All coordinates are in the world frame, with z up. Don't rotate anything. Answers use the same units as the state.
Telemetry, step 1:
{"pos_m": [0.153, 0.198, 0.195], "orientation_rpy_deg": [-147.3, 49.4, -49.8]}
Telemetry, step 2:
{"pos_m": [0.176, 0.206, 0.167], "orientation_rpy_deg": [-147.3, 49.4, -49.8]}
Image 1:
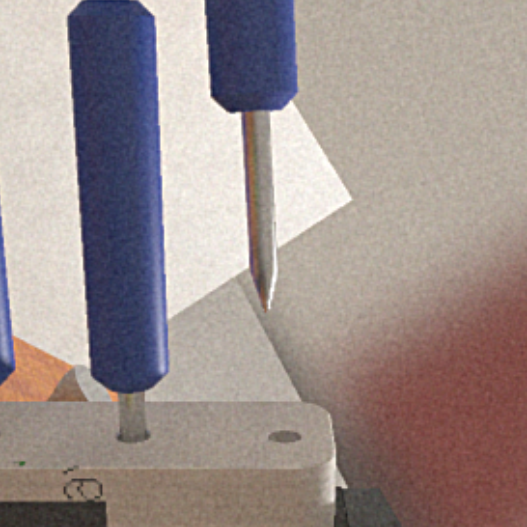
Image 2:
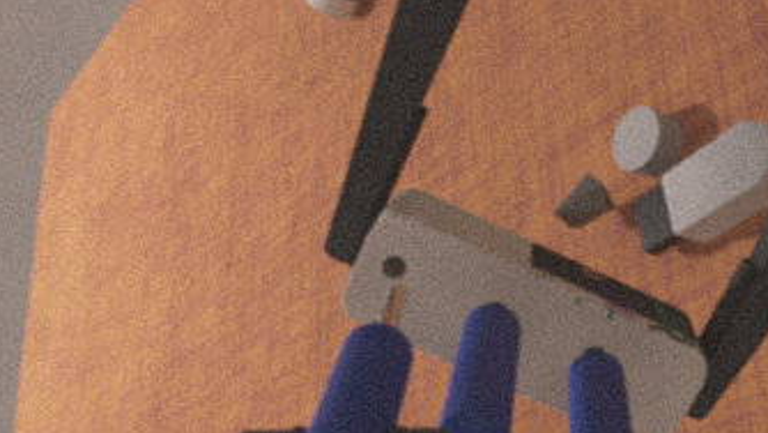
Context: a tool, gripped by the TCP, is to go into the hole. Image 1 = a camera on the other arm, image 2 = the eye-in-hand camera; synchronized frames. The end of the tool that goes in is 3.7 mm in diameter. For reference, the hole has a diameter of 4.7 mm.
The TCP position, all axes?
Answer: [0.176, 0.206, 0.167]
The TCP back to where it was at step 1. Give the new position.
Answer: [0.153, 0.198, 0.195]
